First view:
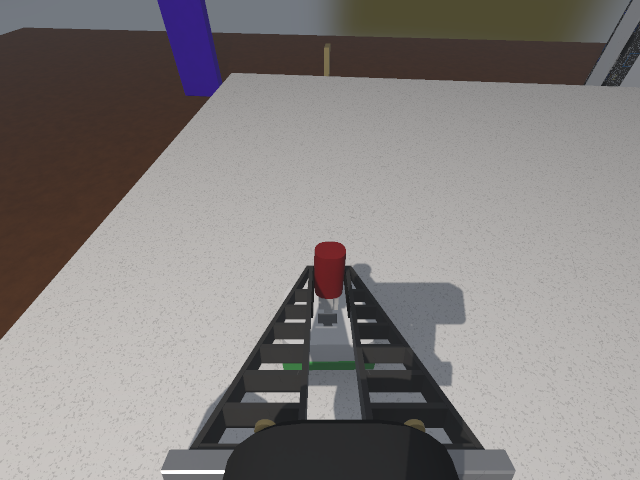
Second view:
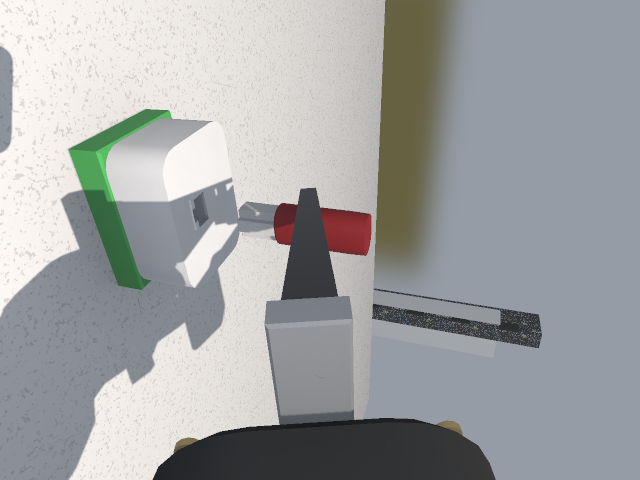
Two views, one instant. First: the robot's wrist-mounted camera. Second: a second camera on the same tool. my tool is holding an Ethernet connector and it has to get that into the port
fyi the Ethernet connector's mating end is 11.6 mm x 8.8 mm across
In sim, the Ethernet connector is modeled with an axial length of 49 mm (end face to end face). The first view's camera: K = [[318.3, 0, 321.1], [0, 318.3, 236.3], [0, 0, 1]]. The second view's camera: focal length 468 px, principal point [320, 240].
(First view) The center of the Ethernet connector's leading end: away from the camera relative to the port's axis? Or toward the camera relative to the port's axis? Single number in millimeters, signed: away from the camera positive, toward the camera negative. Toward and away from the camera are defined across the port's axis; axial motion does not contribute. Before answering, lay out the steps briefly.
The first view: leading end at [327, 305], port at [327, 318]
The second view: leading end at [243, 218], port at [201, 209]
Let g be the gap along the axis, d the offset away from the first view's camera, and s the offset to the right in the first view
s ≈ 0.0 mm
In the first view it looks 7.8 mm out along the axis: 0.51 g + 0.86 d = 7.8
In the second view it looks 16.1 mm out along the axis: 0.86 g + 0.45 d + 0.26 s = 16.1
Solving: g = 20.3 mm, d = -2.9 mm
Answer: -2.9
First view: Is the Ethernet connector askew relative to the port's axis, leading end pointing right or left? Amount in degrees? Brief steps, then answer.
Leading end at [327, 305]
30 mm back along its center line: [329, 273]
If it were straight, that would be at [328, 274]
The difference has a component of 0.6 px right
At about 1.87 px/mm, that's 0.6 / 1.87 = 0.3 mm
Its rear end leans asin(0.3 / 30) = 1° that way, so its leading end points left
Answer: left, 1°
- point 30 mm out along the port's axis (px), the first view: [328, 291]
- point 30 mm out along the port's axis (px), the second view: [269, 217]
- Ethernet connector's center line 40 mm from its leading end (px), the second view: [344, 231]
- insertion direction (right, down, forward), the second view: [-0.95, -0.13, 0.28]
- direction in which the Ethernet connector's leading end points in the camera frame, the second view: [-0.95, -0.13, 0.27]
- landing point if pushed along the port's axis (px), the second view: [197, 212]
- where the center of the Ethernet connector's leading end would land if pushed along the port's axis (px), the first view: [327, 322]
